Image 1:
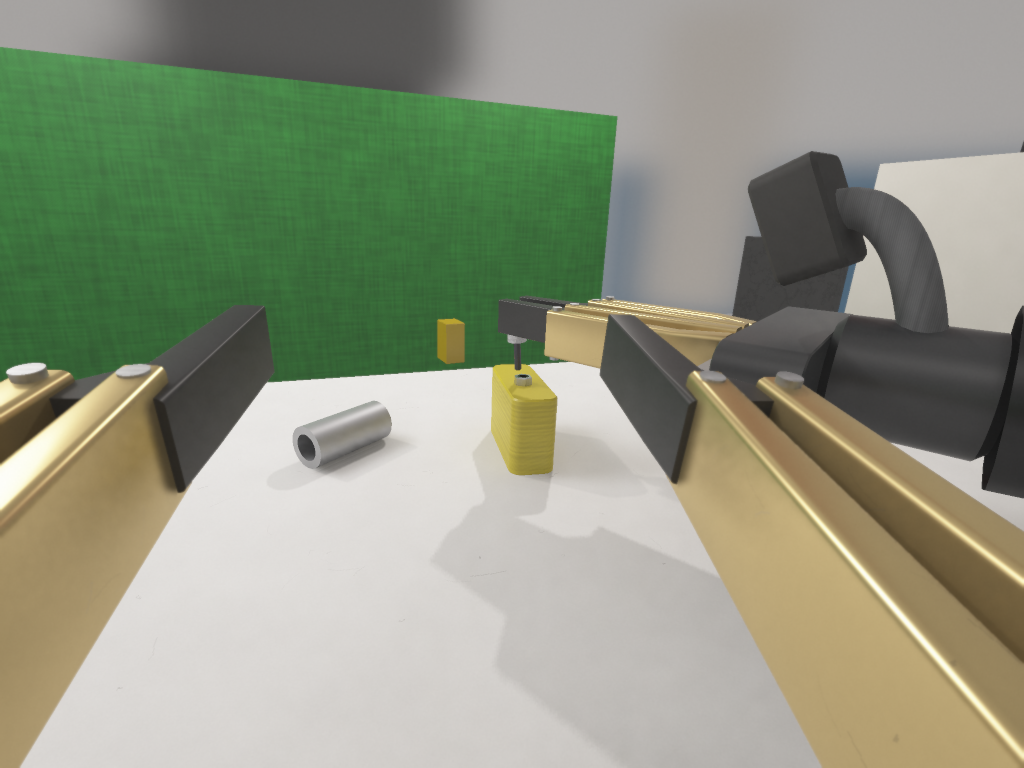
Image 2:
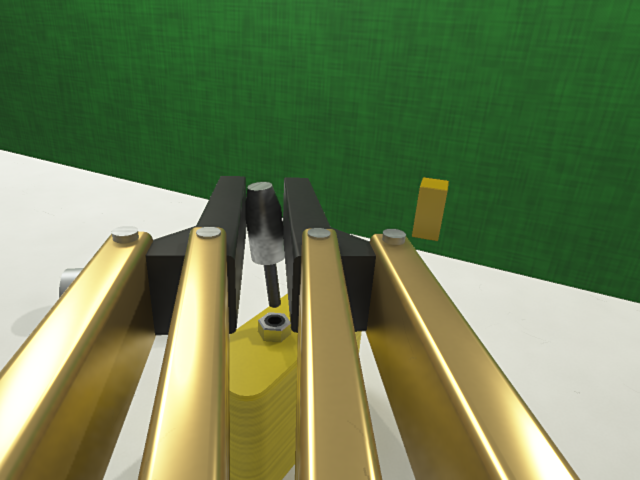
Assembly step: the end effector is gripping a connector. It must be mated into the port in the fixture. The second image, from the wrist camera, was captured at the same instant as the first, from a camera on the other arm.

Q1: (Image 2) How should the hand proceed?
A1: Swing the connector's top 7° to the right, pivoting on its tip. Shift the connector 4 mm toward the viewer. Then push it straight in.

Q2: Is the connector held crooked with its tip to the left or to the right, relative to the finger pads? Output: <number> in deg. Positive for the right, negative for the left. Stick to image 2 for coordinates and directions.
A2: 7
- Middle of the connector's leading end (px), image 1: (518, 369)
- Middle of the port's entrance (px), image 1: (523, 376)
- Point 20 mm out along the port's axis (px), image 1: (524, 342)
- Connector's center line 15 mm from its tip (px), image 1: (517, 345)
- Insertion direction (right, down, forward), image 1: [-0.03, 0.95, 0.31]
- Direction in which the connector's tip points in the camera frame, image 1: [0.04, 0.92, 0.40]
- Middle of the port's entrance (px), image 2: (274, 320)
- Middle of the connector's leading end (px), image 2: (275, 305)
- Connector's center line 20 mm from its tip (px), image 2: (268, 250)
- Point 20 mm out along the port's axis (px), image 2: (275, 265)
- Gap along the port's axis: 3 mm
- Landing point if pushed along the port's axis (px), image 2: (275, 313)
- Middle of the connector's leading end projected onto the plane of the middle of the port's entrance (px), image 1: (517, 374)

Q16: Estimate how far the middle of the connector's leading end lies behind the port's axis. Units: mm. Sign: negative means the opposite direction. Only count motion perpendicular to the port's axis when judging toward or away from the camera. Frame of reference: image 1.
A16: 3

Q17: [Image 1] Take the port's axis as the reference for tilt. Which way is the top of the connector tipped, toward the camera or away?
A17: toward

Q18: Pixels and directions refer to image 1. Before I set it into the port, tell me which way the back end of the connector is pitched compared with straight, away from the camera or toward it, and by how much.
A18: Toward the camera by 6°
